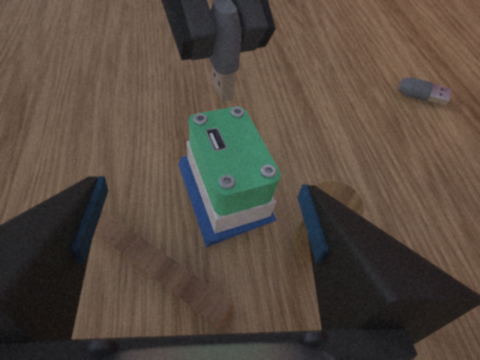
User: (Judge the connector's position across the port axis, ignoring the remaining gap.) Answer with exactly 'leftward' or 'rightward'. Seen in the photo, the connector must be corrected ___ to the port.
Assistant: leftward
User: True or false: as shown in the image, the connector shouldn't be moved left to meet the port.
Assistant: False
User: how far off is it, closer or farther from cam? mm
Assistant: closer, 3 mm
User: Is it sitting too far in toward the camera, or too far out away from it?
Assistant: Too far in toward the camera
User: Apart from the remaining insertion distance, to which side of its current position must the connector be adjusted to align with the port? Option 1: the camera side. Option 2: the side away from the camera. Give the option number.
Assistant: 2
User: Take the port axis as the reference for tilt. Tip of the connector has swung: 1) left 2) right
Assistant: 2
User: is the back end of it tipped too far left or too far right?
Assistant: left
